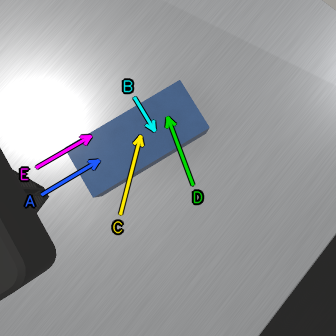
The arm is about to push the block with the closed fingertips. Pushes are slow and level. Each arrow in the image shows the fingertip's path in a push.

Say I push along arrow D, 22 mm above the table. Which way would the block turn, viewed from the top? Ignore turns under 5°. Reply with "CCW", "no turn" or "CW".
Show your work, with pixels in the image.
The push goes from (192, 184) to (168, 118).
In the image, it goes mostly up.
The center of mass is at (139, 140).
The push's line passes right of the center of mass.
Pushing up, right of the center of mass, turns it counterclockwise.
Answer: CCW
